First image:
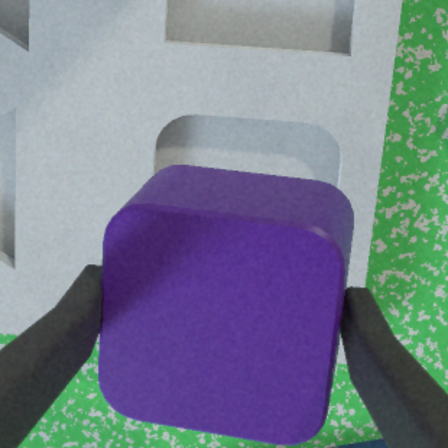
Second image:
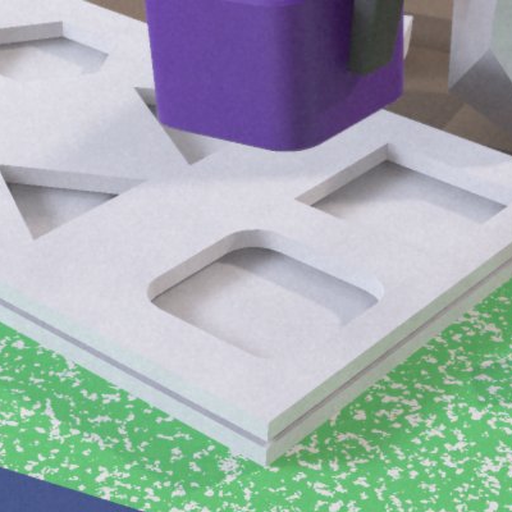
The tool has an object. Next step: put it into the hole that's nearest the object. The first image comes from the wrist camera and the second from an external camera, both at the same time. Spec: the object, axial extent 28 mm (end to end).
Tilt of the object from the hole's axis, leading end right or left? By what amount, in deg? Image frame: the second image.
right, 7 degrees
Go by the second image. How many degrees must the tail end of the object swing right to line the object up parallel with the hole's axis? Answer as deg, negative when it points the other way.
7
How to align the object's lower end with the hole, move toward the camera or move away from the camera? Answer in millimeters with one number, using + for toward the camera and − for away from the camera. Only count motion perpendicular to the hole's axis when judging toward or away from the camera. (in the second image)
0.5
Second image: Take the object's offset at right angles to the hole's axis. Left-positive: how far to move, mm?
0.8 mm
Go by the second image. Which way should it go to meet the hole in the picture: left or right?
Left
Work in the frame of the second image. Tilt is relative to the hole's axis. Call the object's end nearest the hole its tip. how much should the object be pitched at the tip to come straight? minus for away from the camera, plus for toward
-5°
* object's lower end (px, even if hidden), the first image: [241, 271]
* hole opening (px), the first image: [243, 209]
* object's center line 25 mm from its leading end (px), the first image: [218, 321]
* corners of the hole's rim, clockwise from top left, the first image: [156, 111], [346, 125], [325, 302], [146, 287]
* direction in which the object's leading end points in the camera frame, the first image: [0.23, -0.30, 0.93]
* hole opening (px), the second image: [265, 290]
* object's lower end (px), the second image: [280, 107]
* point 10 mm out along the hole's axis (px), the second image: [268, 251]
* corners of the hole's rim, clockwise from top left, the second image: [129, 293], [251, 221], [400, 286], [282, 370]
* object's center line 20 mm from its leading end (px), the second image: [274, 8]
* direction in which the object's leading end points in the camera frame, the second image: [0.10, 0.81, 0.58]
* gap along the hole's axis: 44.1 mm
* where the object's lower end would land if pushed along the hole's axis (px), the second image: [269, 289]
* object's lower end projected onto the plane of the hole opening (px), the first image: [244, 206]
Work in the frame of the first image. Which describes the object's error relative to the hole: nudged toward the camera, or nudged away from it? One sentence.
It's nudged toward the camera.
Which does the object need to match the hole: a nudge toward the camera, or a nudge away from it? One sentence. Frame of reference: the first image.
It needs a nudge away from the camera.
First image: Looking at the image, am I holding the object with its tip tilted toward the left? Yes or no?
No
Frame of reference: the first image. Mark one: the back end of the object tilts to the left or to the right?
left
